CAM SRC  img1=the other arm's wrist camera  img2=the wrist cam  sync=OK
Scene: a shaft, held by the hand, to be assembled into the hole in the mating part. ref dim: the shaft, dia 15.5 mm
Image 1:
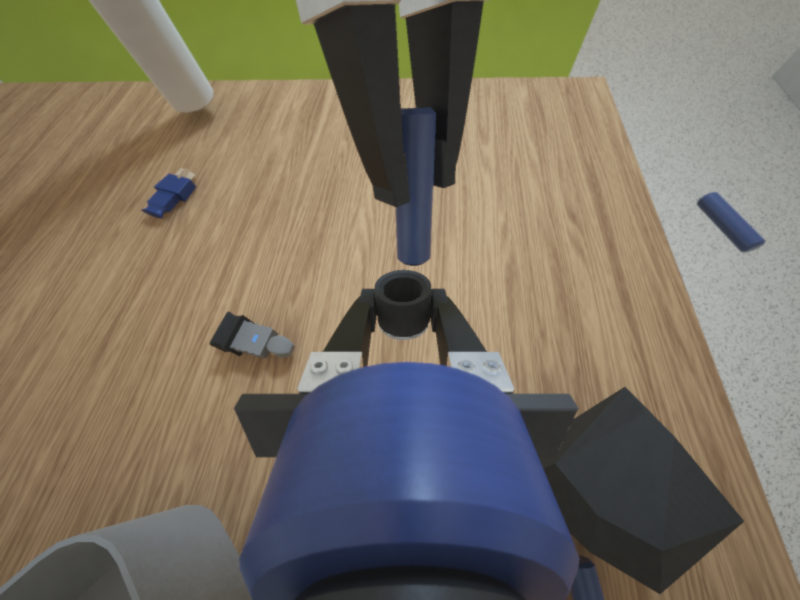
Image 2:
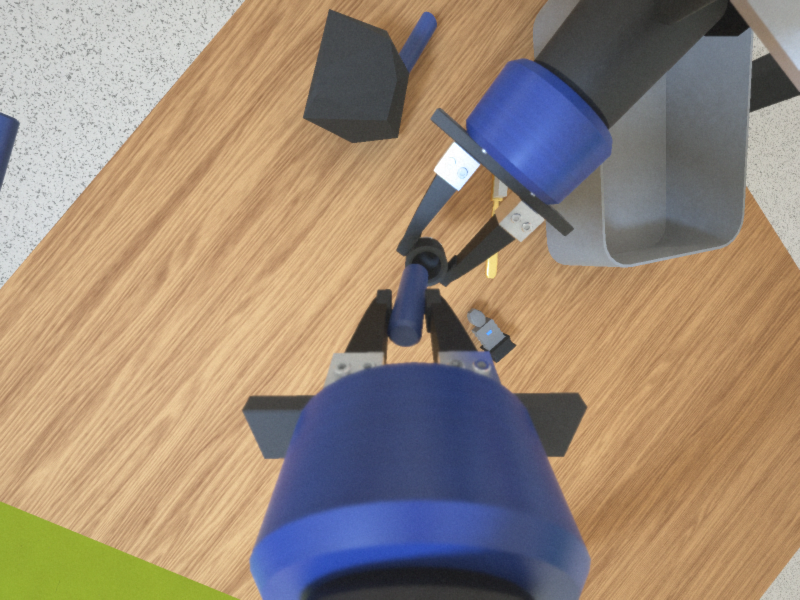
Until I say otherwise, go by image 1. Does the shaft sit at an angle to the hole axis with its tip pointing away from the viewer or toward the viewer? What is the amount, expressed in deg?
Toward, 7°
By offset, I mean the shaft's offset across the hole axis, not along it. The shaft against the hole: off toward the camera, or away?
away
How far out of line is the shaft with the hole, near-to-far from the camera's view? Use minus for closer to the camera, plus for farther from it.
+4.4 mm
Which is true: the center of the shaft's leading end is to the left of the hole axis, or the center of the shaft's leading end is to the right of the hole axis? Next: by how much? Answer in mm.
Right, 5.2 mm
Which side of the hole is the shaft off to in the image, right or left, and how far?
Right, 5.2 mm
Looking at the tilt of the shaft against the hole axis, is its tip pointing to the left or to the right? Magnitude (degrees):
0°
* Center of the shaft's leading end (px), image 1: (413, 260)
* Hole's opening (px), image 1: (402, 286)
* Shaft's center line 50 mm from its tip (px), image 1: (413, 136)
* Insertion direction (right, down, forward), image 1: [0.03, 0.75, 0.66]
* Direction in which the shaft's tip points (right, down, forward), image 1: [0.02, 0.83, 0.55]
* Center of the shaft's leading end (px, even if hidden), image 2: (415, 274)
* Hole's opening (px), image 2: (426, 267)
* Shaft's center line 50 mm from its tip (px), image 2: (406, 324)
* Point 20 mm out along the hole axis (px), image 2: (427, 278)
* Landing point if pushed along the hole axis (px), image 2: (415, 267)
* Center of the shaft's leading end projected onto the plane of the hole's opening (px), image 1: (413, 280)
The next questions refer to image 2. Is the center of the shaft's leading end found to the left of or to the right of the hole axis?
Left
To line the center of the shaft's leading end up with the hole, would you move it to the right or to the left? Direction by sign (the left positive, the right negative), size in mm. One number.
-6.8
